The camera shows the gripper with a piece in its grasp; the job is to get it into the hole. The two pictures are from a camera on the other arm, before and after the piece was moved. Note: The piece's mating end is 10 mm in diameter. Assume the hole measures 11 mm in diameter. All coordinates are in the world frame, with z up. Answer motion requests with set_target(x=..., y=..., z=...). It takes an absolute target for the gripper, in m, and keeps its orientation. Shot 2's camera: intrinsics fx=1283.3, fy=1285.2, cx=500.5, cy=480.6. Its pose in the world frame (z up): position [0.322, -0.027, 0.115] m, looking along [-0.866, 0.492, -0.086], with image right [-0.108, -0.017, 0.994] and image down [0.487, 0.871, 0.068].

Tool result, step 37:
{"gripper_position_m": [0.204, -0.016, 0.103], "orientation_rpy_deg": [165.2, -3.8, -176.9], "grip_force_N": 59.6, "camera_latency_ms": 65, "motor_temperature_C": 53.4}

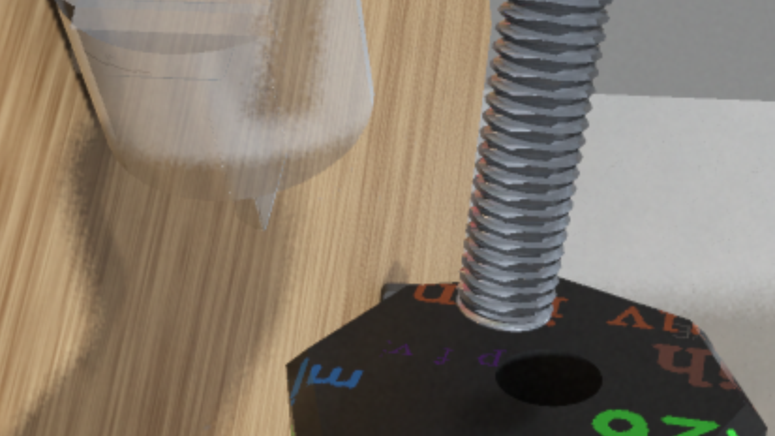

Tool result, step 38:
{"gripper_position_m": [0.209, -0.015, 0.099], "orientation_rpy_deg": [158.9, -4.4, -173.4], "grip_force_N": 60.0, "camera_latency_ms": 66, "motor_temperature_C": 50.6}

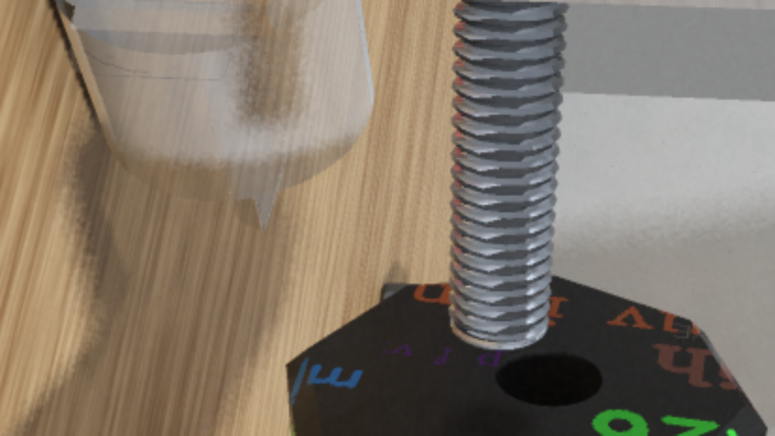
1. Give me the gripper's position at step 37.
[0.204, -0.016, 0.103]
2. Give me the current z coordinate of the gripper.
0.099 m
